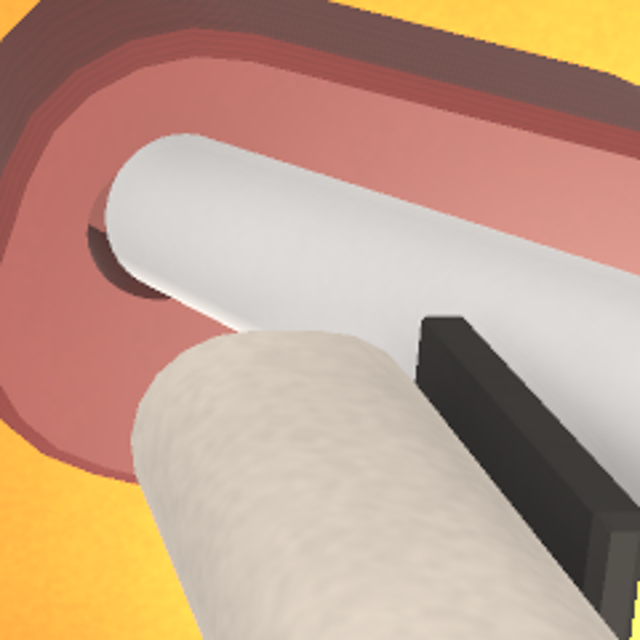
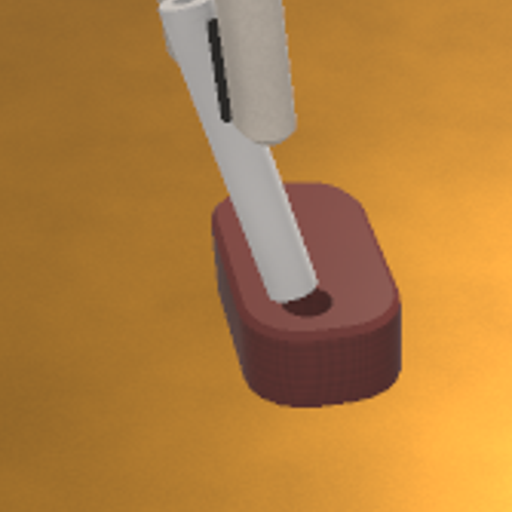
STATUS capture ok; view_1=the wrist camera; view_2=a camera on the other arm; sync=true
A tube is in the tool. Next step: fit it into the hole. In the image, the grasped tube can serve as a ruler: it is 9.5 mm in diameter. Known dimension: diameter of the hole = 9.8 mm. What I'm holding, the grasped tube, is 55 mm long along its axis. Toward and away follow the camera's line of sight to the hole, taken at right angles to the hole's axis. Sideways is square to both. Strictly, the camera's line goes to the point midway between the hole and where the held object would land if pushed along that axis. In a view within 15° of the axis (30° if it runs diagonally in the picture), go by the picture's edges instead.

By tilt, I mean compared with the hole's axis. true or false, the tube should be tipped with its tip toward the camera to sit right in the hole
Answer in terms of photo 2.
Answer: false

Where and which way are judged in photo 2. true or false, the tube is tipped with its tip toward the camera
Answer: true

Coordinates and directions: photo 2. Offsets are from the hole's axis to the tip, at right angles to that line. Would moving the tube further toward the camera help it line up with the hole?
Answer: No

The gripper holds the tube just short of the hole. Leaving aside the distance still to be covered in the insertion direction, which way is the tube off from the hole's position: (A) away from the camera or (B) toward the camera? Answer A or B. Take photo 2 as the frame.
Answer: B

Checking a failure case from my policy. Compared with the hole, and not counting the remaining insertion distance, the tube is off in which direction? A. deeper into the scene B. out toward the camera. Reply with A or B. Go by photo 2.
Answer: B

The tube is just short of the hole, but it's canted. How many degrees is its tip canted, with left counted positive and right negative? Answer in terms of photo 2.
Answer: -15.6°

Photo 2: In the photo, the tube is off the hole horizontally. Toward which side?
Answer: The left side

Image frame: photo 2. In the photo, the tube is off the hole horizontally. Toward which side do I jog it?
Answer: The right side
